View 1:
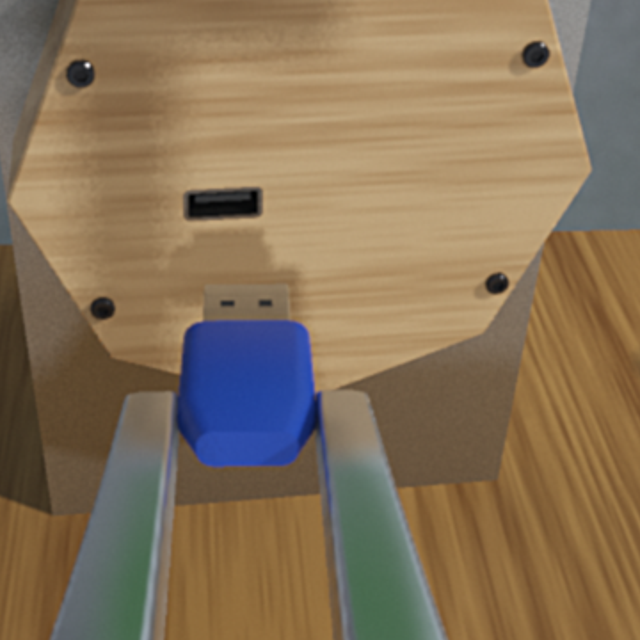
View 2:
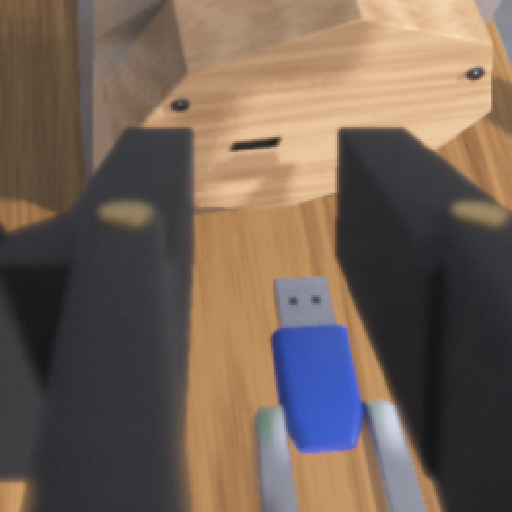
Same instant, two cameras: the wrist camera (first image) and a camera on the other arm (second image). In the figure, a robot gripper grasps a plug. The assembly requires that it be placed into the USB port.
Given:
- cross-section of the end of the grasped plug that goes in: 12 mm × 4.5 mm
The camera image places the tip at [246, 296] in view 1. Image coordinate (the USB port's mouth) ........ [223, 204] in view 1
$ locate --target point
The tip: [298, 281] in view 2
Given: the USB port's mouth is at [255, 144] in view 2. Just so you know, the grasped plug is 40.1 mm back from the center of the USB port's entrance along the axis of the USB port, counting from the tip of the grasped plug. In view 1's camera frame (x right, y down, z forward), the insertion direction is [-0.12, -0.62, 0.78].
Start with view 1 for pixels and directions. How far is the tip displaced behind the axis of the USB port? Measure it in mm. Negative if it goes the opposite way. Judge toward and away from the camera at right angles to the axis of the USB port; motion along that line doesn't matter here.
-10.1

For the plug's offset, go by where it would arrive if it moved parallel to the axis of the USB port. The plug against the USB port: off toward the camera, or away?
toward the camera

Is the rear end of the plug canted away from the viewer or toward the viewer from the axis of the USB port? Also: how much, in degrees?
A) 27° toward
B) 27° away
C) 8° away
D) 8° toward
D

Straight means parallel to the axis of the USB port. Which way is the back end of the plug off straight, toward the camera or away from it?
Toward the camera, by 8°.

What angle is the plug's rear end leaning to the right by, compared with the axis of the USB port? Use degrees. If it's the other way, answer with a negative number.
-5
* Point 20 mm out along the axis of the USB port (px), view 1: [234, 271]
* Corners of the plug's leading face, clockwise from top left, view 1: [204, 283], [288, 283], [287, 310], [204, 310]
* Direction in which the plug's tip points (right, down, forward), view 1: [-0.02, -0.51, 0.86]
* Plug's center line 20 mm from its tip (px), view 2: [314, 369]
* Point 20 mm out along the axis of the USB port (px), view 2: [272, 215]
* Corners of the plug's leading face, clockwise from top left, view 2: [274, 278], [326, 275], [322, 284], [271, 286]
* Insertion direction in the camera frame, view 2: [-0.18, -0.83, 0.53]
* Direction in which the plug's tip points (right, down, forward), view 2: [-0.10, -0.75, 0.65]
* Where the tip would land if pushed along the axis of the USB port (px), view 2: [261, 126]
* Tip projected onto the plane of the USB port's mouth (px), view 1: [221, 154]

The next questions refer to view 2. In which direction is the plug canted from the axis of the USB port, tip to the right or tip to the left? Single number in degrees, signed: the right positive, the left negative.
4
